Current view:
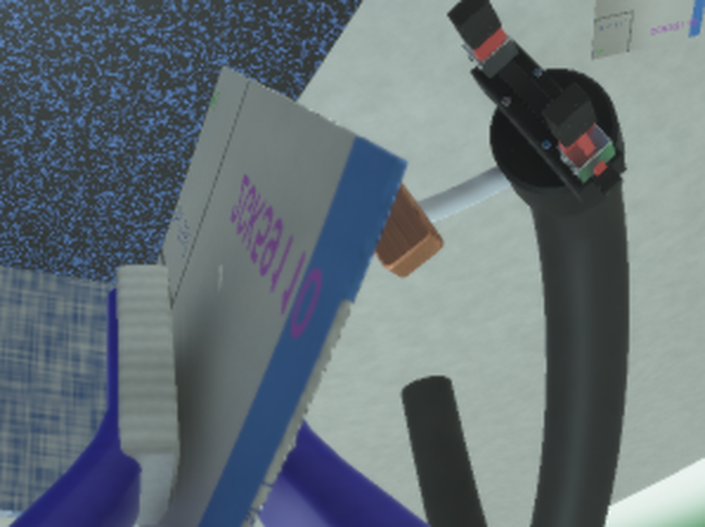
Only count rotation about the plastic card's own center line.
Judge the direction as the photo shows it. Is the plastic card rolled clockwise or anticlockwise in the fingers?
clockwise

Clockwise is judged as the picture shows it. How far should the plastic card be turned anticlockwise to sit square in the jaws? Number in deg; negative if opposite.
17.0

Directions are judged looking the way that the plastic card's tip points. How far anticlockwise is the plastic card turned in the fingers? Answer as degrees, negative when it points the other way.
-17.0

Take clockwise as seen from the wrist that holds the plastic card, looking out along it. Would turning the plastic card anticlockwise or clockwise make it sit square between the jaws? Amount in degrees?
anticlockwise, 17.0°
